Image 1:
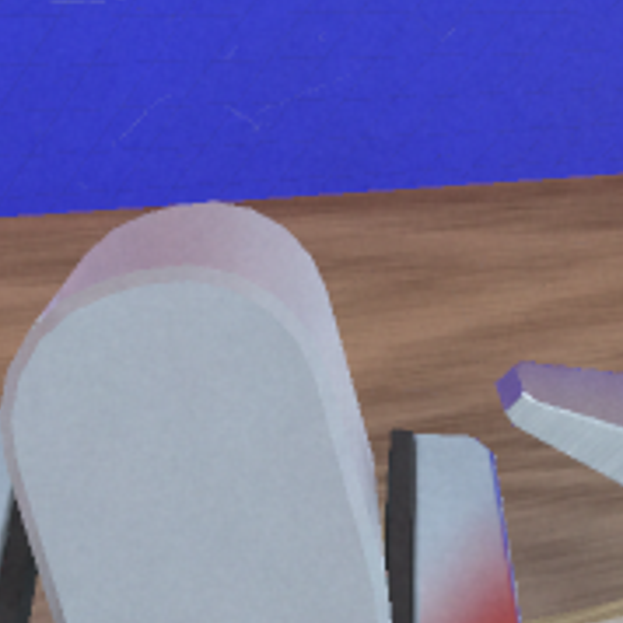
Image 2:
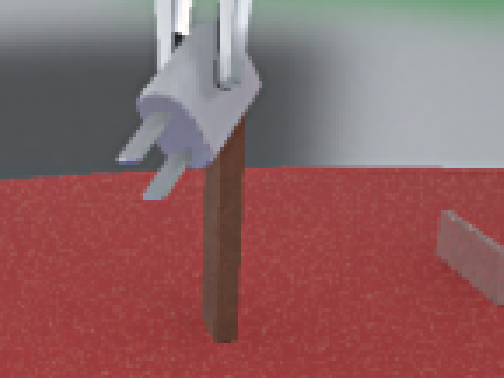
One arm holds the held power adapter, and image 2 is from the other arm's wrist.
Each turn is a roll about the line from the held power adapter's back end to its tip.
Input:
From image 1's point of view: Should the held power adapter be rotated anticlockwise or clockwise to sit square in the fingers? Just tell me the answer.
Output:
Clockwise
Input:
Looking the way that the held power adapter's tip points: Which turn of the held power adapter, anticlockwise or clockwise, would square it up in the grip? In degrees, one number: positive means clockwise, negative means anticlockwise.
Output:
18.7
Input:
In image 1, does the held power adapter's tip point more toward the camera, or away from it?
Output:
Away
